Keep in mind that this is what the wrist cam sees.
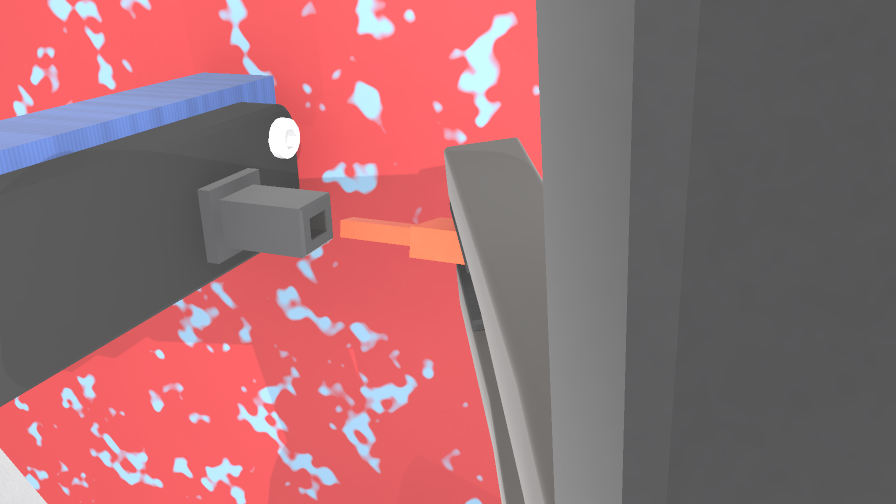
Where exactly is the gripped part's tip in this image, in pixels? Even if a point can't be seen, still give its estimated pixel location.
(346, 226)
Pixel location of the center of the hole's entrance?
(318, 224)
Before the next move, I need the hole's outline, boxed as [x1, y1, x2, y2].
[310, 210, 326, 239]
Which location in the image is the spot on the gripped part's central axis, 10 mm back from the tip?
(404, 234)
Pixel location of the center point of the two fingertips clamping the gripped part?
(488, 227)
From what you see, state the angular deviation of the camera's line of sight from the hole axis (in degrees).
60
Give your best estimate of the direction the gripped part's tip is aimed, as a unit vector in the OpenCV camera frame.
[-0.93, -0.12, 0.36]
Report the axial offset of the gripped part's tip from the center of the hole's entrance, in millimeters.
2.9
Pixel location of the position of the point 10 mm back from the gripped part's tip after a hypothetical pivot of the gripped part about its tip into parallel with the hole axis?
(404, 234)
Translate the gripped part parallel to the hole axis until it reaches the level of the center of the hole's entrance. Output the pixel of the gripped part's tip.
(329, 224)
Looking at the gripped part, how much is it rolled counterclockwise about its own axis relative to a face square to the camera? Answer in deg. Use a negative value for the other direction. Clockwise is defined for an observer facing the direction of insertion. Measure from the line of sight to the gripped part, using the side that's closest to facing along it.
11
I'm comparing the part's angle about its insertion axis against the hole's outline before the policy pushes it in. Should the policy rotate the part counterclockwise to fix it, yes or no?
Yes.
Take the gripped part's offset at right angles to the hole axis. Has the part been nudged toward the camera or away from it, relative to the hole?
Away from it
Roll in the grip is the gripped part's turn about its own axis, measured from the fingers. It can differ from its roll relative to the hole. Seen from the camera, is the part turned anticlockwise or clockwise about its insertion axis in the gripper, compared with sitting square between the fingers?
Clockwise
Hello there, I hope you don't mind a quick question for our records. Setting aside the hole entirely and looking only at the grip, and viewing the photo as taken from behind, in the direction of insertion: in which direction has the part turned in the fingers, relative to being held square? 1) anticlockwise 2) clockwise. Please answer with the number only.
2
